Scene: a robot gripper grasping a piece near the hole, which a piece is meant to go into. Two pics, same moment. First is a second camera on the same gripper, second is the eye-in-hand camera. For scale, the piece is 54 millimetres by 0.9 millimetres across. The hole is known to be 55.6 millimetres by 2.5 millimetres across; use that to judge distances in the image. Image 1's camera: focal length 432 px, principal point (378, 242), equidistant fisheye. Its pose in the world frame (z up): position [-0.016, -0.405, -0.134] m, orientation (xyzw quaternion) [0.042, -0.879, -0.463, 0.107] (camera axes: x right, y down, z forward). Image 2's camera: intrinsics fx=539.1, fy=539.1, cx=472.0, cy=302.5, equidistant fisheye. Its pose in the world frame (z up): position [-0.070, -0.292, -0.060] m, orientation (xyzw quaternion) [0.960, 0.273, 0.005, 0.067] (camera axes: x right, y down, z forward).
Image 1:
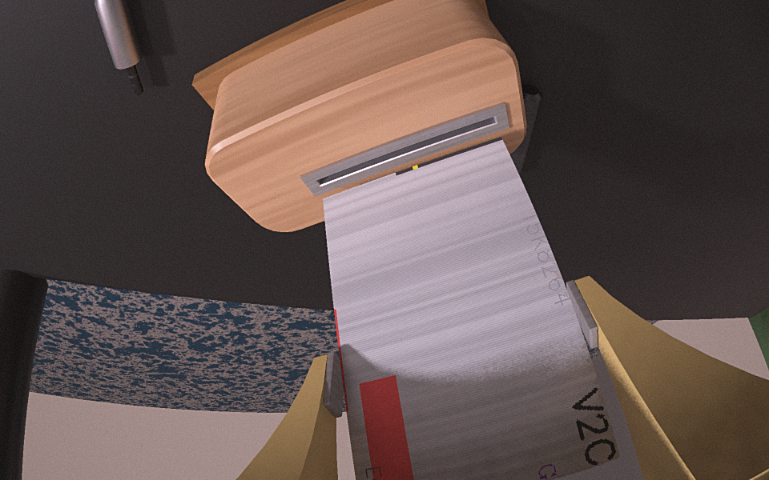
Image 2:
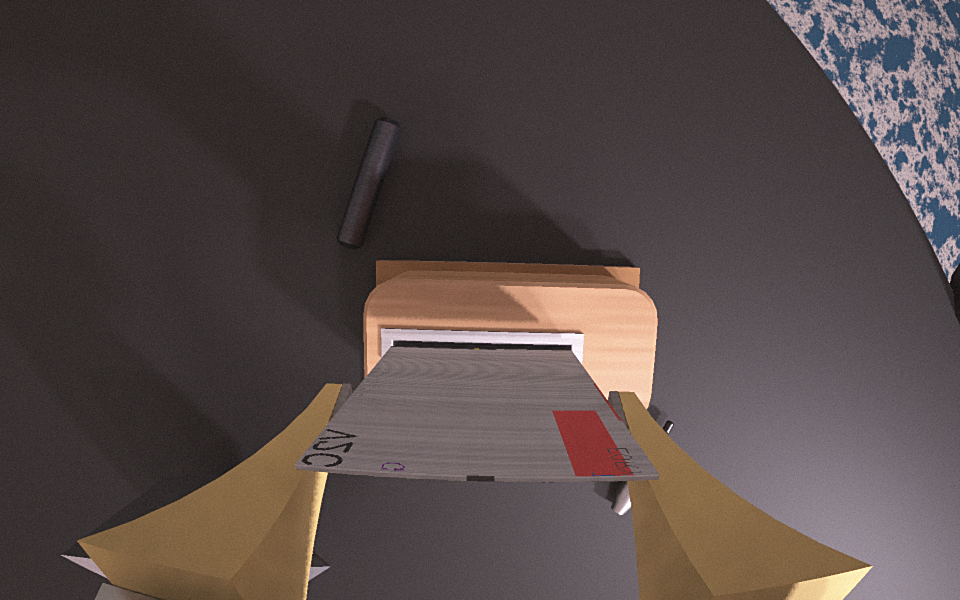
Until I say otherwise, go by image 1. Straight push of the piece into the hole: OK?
Yes. It's lined up and straight, so guide it straight in.
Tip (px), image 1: (410, 167)
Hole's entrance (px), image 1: (405, 151)
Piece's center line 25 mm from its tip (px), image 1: (429, 241)
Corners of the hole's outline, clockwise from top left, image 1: (316, 181), (495, 117), (496, 123), (320, 185)
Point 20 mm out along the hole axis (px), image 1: (419, 204)
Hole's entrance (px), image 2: (482, 347)
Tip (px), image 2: (481, 350)
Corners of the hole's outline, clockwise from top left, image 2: (392, 340), (571, 345), (571, 353), (392, 348)
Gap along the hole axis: 0.006 m
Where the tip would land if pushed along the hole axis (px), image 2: (481, 345)
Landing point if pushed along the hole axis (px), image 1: (405, 152)
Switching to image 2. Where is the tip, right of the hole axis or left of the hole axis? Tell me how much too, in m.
0.000 m
